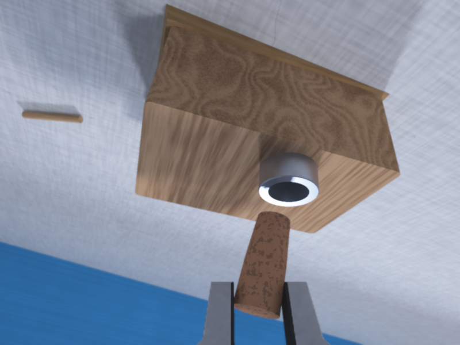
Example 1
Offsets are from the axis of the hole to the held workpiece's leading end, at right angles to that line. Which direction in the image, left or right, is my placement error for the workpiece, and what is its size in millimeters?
Left, 6 mm

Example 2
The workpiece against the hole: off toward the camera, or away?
away

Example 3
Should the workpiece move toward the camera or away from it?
toward

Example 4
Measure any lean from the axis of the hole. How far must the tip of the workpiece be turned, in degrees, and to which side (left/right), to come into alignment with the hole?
9 degrees, left

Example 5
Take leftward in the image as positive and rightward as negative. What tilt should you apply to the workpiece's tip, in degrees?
9°
